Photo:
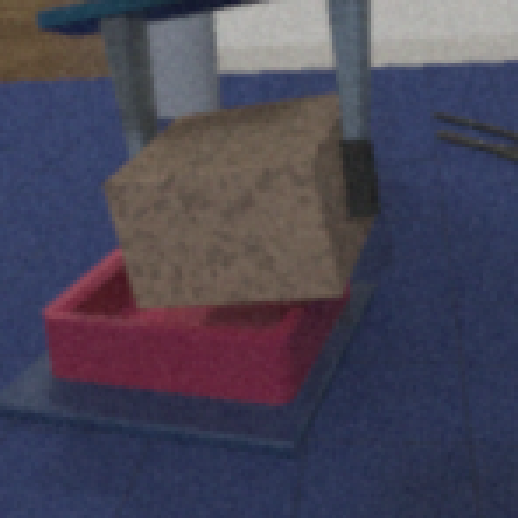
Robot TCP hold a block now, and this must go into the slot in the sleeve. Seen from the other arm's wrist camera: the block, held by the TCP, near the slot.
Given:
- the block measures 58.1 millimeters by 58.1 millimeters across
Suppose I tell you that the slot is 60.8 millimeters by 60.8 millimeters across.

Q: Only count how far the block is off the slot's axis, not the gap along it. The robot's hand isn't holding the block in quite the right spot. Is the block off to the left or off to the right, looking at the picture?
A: It's off to the right.
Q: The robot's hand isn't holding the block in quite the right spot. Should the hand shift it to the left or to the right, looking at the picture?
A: It should shift it to the left.
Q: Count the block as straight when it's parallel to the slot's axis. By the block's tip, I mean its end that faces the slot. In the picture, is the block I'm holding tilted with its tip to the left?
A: No
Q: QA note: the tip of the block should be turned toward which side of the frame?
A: Left
